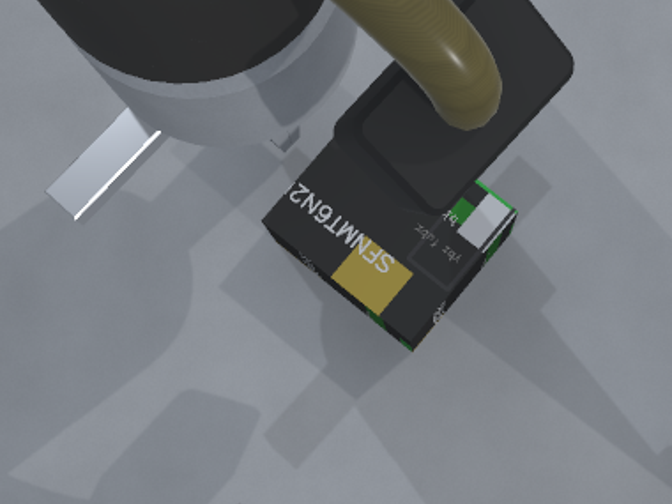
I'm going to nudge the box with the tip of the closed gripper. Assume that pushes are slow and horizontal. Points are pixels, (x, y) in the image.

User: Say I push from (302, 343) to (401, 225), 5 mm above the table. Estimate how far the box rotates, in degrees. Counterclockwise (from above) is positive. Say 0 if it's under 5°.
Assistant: 0
